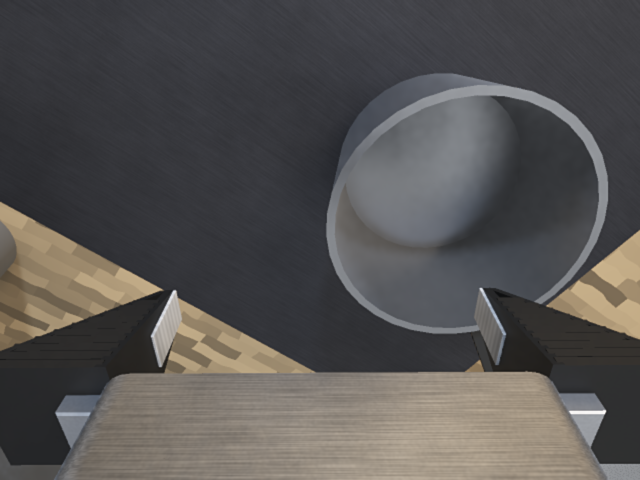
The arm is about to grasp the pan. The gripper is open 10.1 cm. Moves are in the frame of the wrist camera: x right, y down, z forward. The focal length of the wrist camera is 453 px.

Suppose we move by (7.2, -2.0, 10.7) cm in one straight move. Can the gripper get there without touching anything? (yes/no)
no

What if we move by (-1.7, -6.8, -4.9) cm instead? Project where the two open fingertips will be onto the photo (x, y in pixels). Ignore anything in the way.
(42, 44) and (476, 37)

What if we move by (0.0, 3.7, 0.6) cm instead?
(184, 408) and (470, 407)

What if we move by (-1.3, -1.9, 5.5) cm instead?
(187, 246) and (407, 244)

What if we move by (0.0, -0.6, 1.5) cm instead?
(191, 281) and (462, 279)

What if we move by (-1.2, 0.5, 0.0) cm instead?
(143, 317) and (440, 316)

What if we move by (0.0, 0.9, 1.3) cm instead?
(190, 322) and (464, 321)

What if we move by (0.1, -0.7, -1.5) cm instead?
(167, 288) and (496, 286)
